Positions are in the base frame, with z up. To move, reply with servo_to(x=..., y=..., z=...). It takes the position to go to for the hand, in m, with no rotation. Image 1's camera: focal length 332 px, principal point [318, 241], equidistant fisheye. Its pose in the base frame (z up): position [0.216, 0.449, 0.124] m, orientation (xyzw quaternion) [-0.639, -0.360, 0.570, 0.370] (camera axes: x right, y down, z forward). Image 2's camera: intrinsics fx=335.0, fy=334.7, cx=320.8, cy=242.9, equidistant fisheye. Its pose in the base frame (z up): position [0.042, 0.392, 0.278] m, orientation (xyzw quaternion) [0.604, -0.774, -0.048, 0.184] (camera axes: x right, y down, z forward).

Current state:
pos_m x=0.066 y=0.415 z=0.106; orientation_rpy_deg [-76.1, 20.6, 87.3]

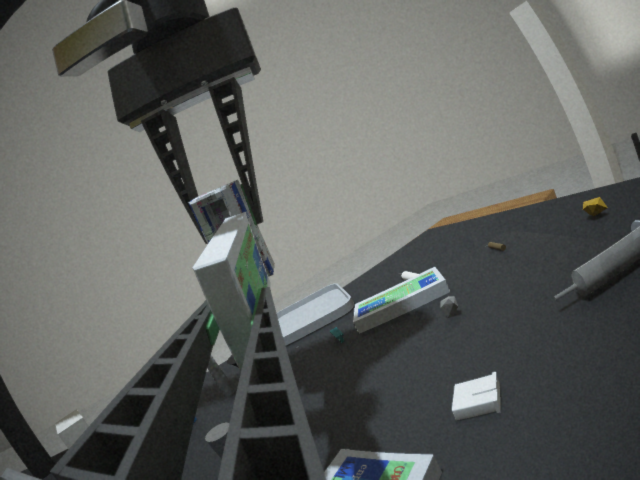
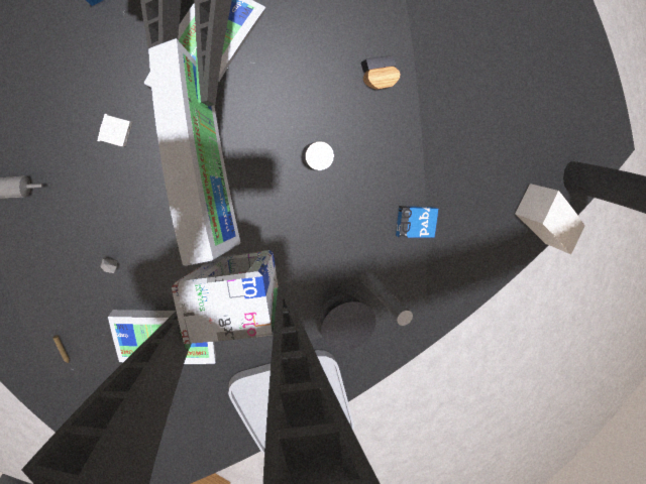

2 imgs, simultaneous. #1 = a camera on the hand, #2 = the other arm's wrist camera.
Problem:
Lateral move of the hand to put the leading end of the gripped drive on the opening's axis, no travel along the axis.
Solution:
servo_to(x=0.068, y=0.405, z=0.119)
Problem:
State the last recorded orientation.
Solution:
[-76.1, 20.6, 87.3]
